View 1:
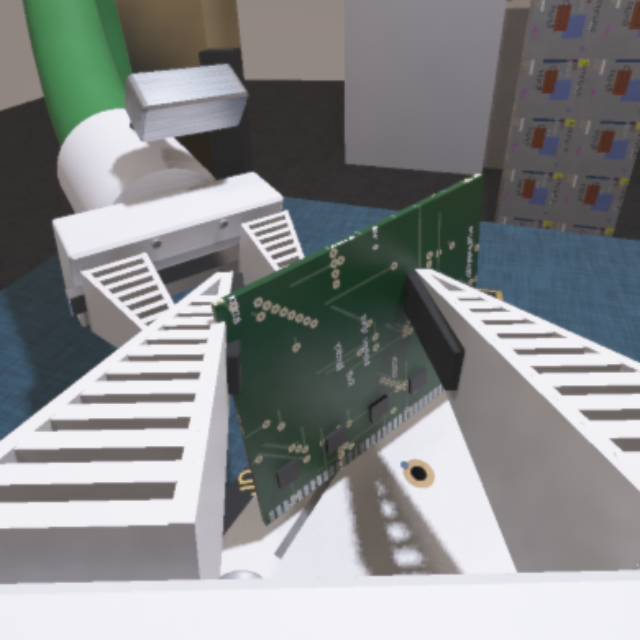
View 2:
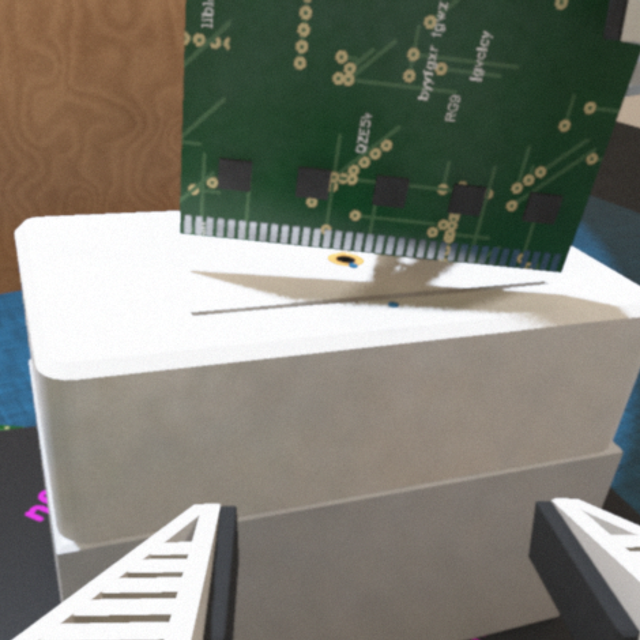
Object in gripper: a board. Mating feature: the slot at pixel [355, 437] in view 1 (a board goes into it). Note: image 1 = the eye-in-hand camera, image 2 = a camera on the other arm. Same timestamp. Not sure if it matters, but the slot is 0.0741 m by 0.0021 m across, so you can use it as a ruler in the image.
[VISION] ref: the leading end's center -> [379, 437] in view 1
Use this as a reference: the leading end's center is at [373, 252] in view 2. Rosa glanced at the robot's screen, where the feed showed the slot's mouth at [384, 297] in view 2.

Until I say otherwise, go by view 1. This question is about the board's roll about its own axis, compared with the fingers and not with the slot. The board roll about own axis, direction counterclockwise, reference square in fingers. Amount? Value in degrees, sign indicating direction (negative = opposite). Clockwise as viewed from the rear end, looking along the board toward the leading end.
+32

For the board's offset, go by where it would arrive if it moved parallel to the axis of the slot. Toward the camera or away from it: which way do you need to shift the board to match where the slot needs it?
Away
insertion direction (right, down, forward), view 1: [0.08, 0.88, 0.46]
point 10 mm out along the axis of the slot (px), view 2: [392, 246]

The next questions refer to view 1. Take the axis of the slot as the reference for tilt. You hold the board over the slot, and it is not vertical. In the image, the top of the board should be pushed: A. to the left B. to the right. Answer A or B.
B

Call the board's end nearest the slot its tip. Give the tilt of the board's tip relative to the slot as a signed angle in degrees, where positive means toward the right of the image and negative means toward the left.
+4°

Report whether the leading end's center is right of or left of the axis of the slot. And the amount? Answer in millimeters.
6.4 mm right

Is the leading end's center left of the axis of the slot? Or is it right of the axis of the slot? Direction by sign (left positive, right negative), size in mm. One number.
-6.4
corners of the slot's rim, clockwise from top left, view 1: [403, 357], [409, 359], [283, 555], [276, 549]

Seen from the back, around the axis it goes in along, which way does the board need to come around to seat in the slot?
Counterclockwise

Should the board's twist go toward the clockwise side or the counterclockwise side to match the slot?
counterclockwise
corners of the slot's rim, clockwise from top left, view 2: [195, 311], [540, 280], [547, 285], [198, 316]
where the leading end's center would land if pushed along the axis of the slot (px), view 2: [369, 281]
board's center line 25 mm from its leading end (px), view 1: [375, 367]
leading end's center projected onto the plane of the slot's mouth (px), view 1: [378, 451]
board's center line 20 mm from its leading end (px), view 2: [393, 147]
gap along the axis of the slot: 5.9 mm
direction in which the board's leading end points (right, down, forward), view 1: [0.15, 0.89, 0.43]

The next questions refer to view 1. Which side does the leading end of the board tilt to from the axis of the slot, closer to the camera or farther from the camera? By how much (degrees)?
1° closer

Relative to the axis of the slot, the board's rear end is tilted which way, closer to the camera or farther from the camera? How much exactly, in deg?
1° farther
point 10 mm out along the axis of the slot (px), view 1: [355, 413]
